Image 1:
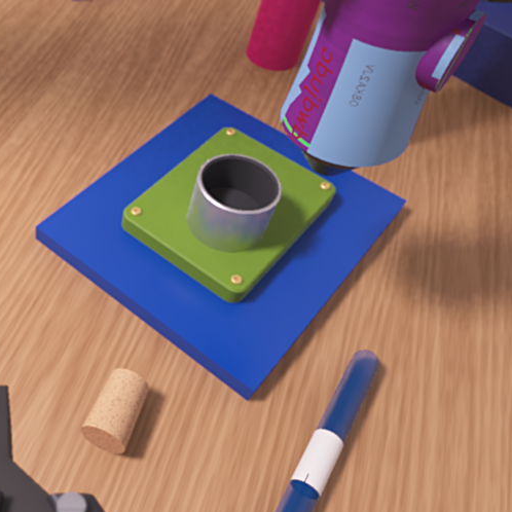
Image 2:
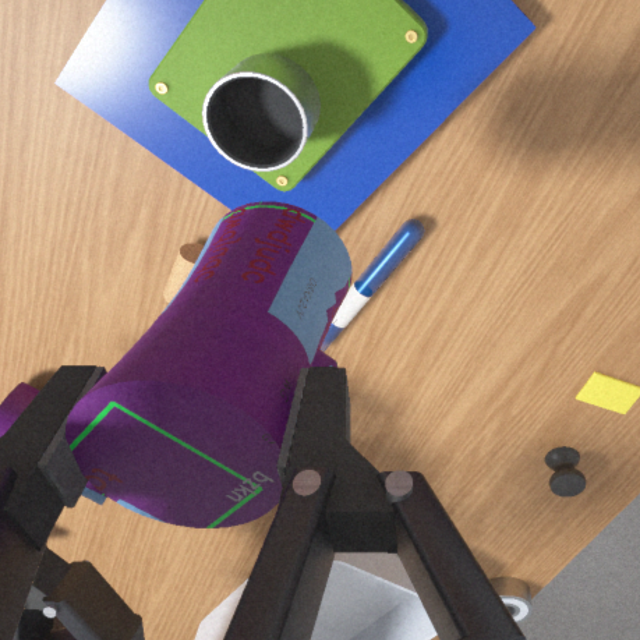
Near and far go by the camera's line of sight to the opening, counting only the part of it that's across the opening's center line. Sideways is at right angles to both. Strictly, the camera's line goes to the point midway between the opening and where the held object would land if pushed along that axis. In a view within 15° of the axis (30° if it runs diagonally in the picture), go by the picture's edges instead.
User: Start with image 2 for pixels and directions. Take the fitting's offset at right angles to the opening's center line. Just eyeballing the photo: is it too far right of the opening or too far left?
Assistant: It's too far right.

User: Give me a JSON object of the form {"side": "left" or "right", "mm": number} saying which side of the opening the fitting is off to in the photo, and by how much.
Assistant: {"side": "right", "mm": 28.1}

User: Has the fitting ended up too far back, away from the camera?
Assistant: Yes

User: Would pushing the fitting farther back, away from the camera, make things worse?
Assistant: Yes

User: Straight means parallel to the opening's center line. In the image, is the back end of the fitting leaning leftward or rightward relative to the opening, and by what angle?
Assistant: Leftward, 2°

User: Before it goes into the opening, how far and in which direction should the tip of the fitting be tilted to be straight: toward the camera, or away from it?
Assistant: 2° away from the camera

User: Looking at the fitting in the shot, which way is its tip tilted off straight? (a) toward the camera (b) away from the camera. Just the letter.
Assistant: a
